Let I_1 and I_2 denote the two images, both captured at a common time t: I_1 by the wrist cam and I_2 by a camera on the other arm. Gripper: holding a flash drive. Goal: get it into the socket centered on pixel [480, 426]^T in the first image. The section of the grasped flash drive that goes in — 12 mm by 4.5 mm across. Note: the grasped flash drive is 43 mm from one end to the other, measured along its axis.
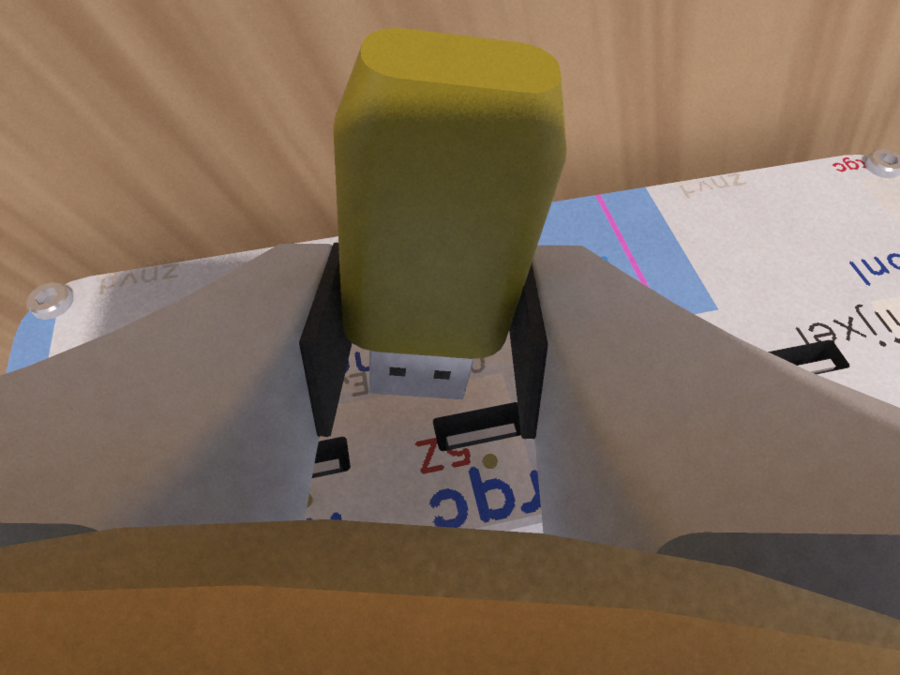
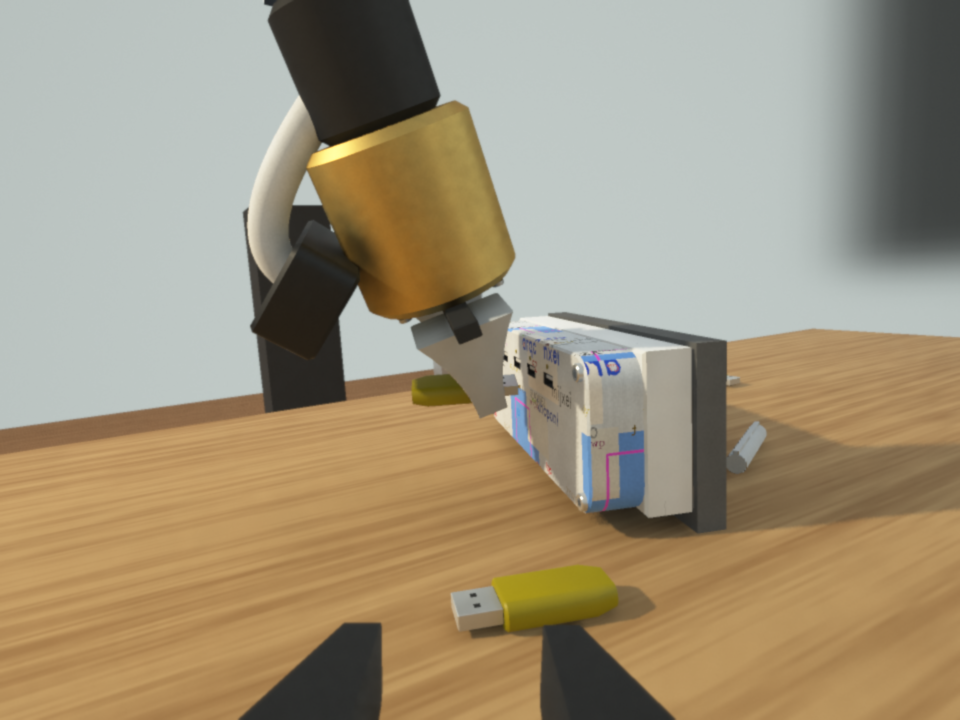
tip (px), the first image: (417, 382)
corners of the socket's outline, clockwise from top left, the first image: (431, 418), (518, 401), (529, 433), (439, 452)
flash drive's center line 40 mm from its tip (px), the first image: (456, 98)
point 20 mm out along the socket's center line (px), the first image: (487, 346)
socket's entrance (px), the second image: (531, 370)
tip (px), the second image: (516, 384)
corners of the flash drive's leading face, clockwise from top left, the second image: (514, 373), (518, 385), (518, 395), (514, 383)
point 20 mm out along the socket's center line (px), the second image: (485, 374)
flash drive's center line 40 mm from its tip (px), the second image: (419, 391)
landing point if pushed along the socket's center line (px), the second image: (536, 382)
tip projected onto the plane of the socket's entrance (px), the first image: (420, 412)

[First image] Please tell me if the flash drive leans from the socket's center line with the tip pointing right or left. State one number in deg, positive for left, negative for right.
7

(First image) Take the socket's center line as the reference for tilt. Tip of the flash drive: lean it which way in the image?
Right

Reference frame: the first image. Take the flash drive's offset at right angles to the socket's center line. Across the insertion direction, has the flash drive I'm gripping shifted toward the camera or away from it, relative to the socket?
It has shifted away from the camera.

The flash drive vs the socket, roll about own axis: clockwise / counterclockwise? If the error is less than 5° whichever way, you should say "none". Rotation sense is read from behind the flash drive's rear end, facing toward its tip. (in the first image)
clockwise

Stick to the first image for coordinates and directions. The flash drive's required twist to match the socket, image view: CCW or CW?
CCW

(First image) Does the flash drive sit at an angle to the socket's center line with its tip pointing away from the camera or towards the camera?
towards

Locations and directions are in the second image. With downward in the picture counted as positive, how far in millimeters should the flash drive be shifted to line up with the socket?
-5 mm

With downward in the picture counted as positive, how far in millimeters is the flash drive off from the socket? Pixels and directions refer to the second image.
+5 mm

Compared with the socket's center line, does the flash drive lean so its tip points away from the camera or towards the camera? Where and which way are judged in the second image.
towards

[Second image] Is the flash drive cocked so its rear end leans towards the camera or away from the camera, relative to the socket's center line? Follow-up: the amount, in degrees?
away, 7°
